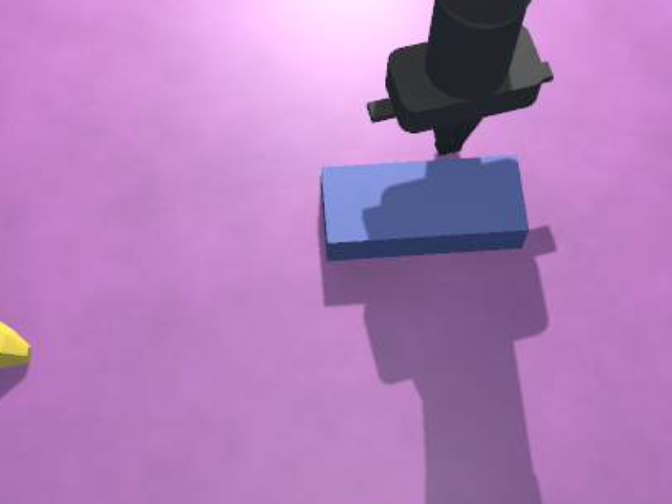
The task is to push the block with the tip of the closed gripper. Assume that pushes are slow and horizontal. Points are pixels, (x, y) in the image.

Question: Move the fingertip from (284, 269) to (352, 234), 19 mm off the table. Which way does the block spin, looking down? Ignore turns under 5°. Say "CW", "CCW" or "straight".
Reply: straight
